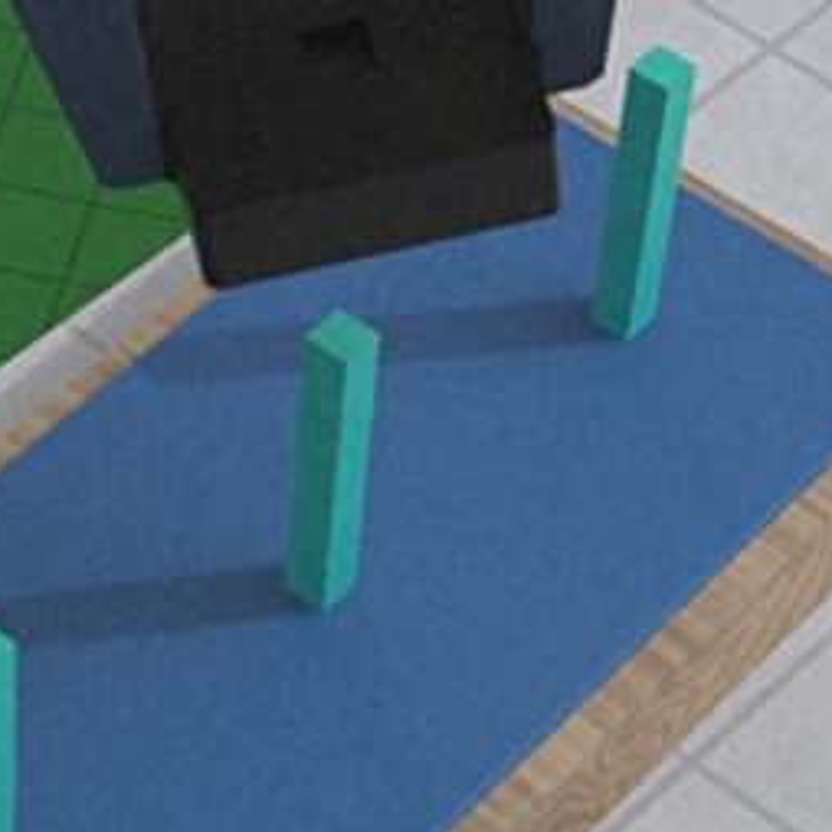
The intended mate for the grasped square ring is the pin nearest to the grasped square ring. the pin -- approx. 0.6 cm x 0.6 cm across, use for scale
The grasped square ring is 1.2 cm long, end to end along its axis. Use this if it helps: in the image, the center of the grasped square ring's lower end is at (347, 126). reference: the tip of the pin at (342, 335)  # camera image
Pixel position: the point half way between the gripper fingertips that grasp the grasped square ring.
(347, 118)
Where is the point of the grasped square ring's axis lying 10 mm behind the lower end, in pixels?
(338, 60)
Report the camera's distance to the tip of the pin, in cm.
48.1 cm
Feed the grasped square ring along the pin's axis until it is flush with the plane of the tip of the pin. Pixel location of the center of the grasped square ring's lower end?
(329, 326)
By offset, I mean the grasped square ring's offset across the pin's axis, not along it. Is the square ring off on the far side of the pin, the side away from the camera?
Yes
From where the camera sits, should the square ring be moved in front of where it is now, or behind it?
in front
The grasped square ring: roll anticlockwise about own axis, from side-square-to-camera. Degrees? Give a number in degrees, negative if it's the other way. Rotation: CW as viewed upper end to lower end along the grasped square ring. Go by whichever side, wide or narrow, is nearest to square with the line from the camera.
7
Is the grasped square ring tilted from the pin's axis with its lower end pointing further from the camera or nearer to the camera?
further
